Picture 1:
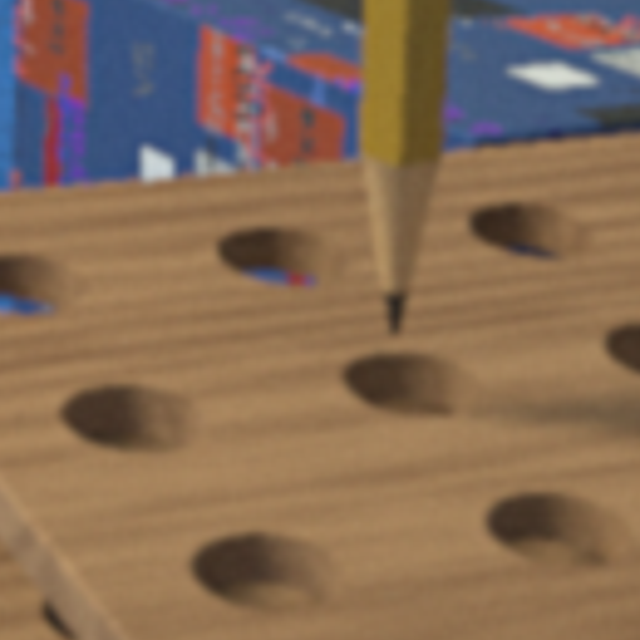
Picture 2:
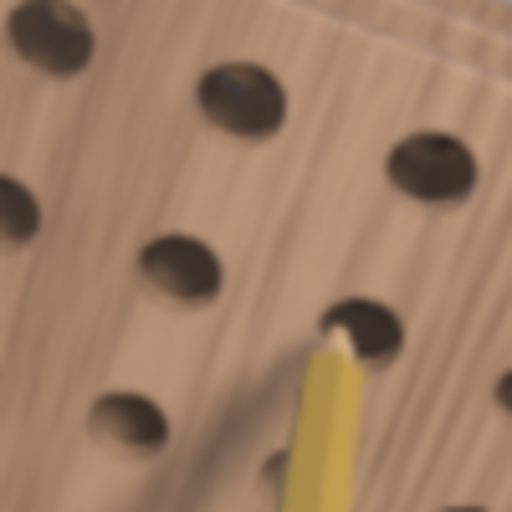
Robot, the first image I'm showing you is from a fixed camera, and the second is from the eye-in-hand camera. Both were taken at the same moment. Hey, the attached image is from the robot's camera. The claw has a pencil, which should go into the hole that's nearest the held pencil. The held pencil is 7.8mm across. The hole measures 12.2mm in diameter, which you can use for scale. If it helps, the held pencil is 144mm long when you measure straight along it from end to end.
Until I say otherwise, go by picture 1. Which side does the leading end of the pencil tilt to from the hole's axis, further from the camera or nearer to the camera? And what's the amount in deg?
4° further
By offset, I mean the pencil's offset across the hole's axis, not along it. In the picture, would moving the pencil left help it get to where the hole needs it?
No
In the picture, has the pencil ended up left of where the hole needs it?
Yes
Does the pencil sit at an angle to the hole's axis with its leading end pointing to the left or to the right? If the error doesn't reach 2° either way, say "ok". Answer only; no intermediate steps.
right
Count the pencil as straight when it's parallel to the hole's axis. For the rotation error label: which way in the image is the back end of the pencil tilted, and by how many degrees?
Left, 5°
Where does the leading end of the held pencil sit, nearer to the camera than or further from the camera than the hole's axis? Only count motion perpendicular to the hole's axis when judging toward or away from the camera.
nearer
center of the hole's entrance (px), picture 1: (412, 383)
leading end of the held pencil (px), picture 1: (394, 332)
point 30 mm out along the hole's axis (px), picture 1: (457, 60)
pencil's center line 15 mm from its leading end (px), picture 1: (401, 172)
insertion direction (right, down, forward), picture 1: [-0.14, 0.89, 0.43]
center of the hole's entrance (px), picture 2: (360, 336)
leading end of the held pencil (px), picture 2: (339, 323)
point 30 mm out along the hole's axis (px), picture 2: (343, 455)
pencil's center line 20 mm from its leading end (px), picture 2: (329, 386)
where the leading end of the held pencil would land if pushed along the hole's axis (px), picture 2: (343, 297)
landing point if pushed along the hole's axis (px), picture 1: (384, 412)
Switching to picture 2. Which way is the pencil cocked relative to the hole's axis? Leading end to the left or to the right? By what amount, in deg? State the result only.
0°
